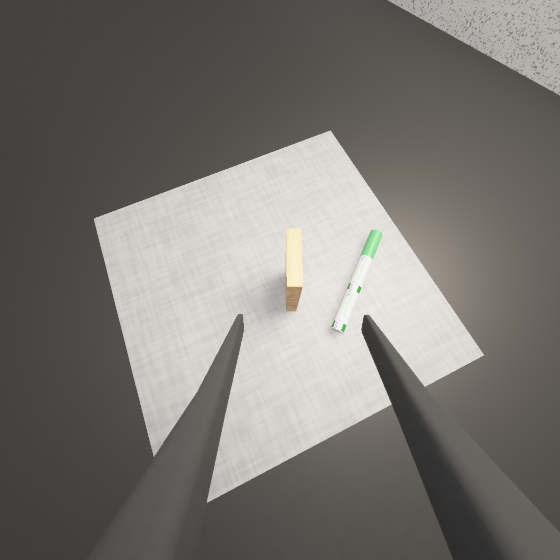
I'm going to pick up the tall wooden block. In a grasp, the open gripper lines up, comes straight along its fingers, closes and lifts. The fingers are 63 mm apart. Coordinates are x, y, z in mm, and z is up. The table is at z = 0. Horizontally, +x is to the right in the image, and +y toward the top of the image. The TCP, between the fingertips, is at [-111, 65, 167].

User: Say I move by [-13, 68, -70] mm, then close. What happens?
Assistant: It's held firmly, and lifts cleanly.

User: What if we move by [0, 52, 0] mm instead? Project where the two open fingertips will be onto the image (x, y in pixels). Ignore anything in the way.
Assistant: [247, 234] and [353, 234]

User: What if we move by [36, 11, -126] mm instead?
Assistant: [297, 328] and [359, 329]

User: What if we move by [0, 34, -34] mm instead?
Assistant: [253, 281] and [342, 281]
